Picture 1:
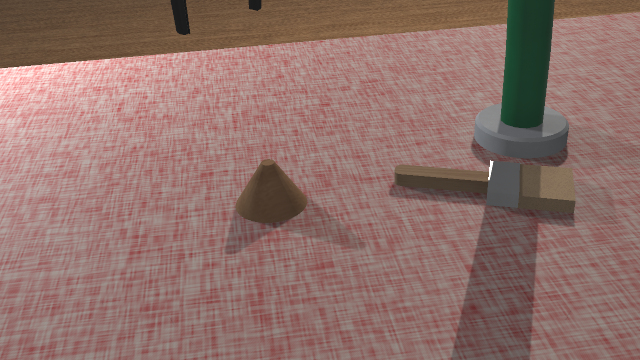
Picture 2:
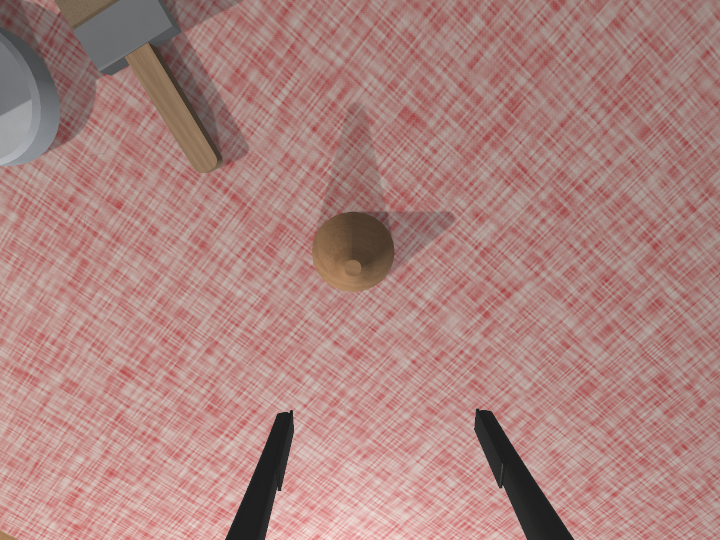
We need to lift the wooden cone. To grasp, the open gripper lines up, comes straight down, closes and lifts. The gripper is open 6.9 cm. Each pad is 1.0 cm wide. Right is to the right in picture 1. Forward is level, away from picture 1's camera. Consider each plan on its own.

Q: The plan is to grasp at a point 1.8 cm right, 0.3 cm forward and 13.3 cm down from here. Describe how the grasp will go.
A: It slips out as the fingers close.

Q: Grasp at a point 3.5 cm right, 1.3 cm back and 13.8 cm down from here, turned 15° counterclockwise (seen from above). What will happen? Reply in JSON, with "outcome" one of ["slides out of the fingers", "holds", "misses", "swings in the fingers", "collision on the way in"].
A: {"outcome": "slides out of the fingers"}
